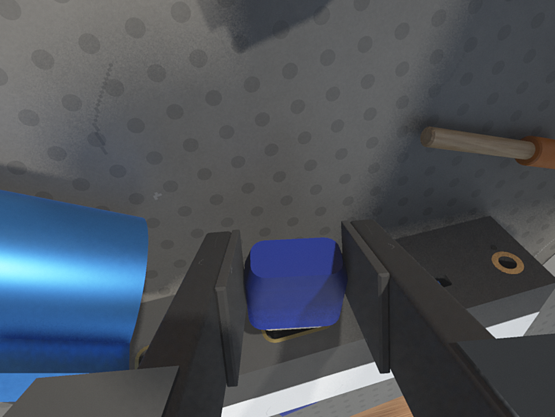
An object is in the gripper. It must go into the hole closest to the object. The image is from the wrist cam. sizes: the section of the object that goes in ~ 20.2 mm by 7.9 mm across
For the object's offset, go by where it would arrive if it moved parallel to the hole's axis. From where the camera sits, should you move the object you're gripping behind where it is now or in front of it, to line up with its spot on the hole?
Behind

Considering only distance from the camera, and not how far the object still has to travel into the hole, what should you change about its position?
Move it farther from the camera

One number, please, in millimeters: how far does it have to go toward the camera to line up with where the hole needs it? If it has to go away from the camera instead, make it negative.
-0.9 mm

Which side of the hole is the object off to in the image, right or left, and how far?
Left, 1.1 mm

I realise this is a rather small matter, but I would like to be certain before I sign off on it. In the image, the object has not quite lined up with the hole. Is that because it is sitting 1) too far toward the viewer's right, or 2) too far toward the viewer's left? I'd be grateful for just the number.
2

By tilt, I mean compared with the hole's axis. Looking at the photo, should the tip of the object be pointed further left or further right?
It should be pointed further right.

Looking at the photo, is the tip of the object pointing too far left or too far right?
It's pointing too far left.

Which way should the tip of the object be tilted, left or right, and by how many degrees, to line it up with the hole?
Right, 3 degrees

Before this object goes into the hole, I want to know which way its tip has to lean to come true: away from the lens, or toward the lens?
Toward the lens

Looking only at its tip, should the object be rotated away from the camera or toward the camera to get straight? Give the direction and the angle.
Toward the camera, 5°

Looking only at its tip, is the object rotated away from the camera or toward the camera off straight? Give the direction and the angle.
Away from the camera, 5°

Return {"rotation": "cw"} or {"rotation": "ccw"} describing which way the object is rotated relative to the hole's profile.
{"rotation": "cw"}

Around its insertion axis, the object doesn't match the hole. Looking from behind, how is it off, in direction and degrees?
Clockwise by 12°
